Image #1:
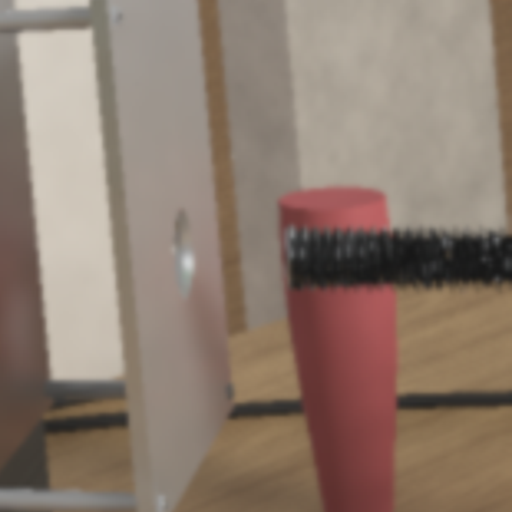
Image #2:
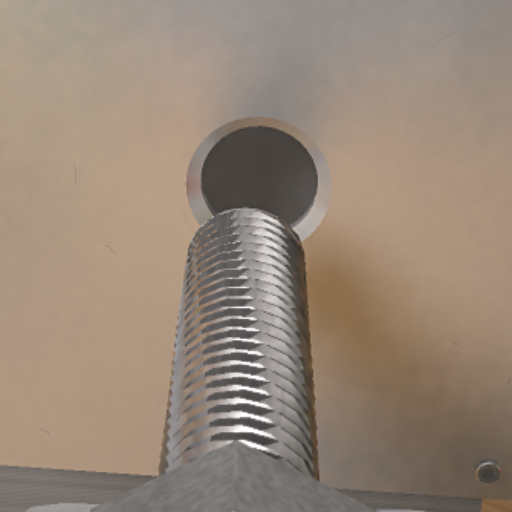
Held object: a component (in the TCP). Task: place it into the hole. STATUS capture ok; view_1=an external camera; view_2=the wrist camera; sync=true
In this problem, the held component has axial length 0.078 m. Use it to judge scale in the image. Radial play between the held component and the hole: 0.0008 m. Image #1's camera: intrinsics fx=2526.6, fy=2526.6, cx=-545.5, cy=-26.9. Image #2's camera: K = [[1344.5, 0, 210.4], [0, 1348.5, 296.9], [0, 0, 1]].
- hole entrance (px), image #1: [183, 253]
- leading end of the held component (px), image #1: [288, 258]
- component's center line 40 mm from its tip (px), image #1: [470, 258]
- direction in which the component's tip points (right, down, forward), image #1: [-0.91, 0.04, 0.41]
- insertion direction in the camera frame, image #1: [-0.89, 0.06, 0.46]
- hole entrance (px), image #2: [258, 187]
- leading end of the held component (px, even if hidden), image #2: [245, 260]
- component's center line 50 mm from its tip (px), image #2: [239, 473]
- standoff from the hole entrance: 24.3 mm
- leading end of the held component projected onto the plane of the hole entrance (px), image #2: [255, 196]
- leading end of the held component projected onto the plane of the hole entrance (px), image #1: [183, 259]

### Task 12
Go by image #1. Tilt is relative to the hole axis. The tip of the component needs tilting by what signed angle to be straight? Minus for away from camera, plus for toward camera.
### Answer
-3°

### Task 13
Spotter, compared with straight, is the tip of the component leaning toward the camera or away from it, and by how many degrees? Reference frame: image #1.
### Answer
Toward the camera, 3°

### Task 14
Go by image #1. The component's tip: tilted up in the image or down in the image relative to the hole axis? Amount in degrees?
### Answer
up, 1°

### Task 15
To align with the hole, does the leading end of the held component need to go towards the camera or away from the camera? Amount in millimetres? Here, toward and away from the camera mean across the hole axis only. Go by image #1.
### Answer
away, 0.1 mm
